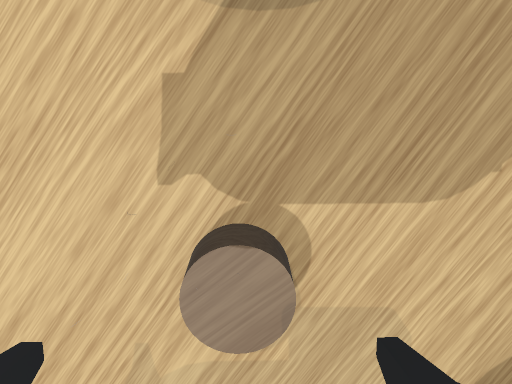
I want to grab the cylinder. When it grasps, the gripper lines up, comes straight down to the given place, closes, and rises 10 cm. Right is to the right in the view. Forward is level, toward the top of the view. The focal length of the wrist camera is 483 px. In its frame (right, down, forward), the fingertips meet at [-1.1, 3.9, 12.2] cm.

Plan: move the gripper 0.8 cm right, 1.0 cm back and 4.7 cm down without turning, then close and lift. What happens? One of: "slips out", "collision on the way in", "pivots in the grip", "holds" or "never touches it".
never touches it

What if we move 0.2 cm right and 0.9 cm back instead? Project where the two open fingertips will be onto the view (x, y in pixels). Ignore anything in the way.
[53, 381] and [381, 377]
